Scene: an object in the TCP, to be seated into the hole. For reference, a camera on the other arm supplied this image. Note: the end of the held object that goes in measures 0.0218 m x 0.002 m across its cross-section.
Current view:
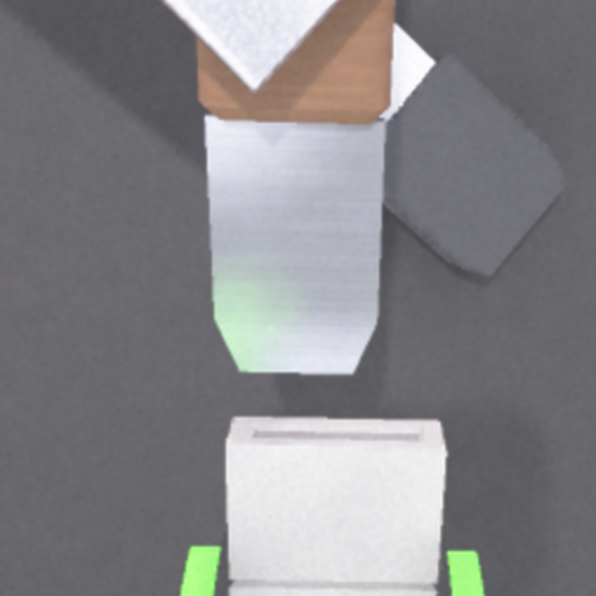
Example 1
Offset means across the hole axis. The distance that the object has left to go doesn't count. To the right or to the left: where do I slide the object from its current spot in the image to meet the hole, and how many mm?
To the right, 5.7 mm

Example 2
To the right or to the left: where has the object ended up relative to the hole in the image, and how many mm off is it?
To the left, 5.7 mm

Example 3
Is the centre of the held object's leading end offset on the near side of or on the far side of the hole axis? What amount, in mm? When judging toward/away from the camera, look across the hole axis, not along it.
Far side, 0.4 mm

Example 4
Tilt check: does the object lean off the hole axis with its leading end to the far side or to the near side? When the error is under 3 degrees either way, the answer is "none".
Far side

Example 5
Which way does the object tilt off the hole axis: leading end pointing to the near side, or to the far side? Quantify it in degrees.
Far side, 6 degrees
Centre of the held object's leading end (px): (296, 371)
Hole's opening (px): (336, 432)
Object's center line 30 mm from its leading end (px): (295, 152)
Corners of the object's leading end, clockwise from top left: (240, 368), (352, 370), (352, 373), (240, 371)
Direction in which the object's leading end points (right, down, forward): [-0.03, 0.85, 0.53]
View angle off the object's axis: 64 degrees

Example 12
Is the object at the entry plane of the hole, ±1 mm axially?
No
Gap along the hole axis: 9.0 mm
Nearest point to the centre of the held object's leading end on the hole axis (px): (337, 372)
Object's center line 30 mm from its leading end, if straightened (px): (296, 146)
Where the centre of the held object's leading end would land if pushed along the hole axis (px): (296, 430)
